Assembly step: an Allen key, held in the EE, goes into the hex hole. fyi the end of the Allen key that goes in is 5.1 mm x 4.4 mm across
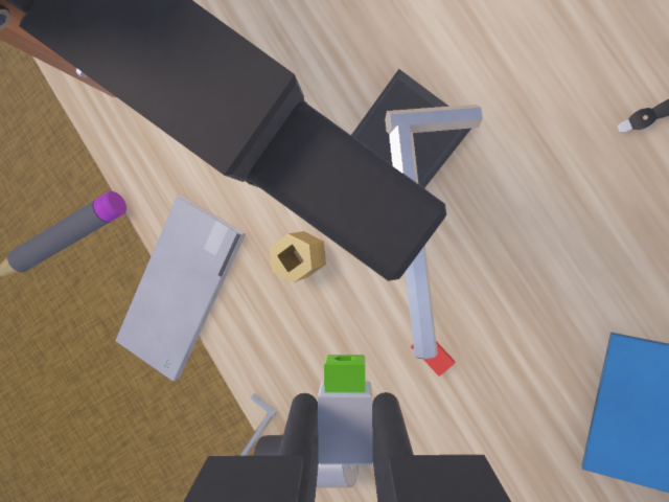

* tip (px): (426, 356)
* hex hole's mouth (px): (345, 358)
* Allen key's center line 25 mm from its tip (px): (413, 240)
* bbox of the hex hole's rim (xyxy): [334, 356, 356, 360]
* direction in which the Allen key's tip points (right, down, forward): [0.11, 0.99, 0.00]
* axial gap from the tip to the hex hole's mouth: 4.2 mm
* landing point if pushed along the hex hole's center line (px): (426, 376)
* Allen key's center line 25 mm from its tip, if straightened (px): (426, 239)
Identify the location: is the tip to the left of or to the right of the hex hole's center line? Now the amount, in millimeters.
18.4 mm right
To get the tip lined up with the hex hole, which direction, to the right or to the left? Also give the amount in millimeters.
18.4 mm left
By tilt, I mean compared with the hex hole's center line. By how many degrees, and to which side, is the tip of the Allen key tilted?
6° to the right
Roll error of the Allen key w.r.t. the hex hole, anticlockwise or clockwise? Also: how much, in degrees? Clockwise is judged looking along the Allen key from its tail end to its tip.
12 degrees anticlockwise
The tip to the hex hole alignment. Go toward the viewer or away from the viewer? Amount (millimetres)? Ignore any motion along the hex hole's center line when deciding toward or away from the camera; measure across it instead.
15.0 mm away
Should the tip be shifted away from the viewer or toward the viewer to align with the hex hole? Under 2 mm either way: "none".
away
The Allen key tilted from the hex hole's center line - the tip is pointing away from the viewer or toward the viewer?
toward
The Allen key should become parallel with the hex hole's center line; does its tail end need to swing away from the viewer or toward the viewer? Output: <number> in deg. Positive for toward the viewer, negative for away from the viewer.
2
